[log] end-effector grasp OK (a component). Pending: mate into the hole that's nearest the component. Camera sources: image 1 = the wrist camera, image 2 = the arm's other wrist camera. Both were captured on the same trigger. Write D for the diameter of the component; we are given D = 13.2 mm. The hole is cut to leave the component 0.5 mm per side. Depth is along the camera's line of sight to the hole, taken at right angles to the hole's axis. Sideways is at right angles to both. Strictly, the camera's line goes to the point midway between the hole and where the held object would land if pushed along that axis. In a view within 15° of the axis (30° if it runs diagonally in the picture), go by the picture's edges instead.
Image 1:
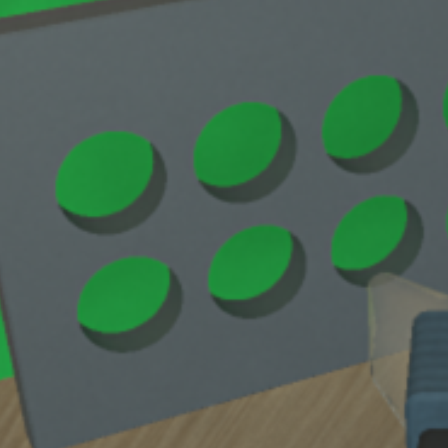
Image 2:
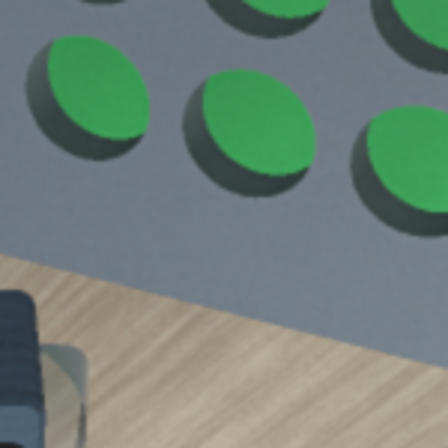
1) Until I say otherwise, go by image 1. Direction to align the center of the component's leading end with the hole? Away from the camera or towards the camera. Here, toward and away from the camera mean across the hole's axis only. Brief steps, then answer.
Image 1: tip at (381, 285), hole at (245, 153)
Image 2: tip at (71, 362), hole at (248, 134)
Let g be the gap along the axis, d the offset away from image 1's camera, and s the offset to the right in image 1
s ≈ 1.5 mm
In image 1 it looks 20.1 mm out along the axis: 0.51 g + 0.86 d - 0.01 s = 20.1
In image 2 it looks 24.6 mm out along the axis: 0.53 g - 0.37 d + 0.76 s = 24.6
Solving: g = 42.9 mm, d = -2.0 mm
So: Away

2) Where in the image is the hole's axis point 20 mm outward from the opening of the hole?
(303, 218)

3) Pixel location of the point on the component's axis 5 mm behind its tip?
(400, 311)

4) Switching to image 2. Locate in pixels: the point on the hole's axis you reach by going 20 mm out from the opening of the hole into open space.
(173, 221)

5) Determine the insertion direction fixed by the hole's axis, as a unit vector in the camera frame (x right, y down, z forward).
[0.47, -0.48, 0.74]

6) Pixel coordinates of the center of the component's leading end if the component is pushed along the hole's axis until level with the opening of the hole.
(245, 157)

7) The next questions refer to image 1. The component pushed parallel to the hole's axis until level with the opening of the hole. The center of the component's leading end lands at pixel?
(244, 134)
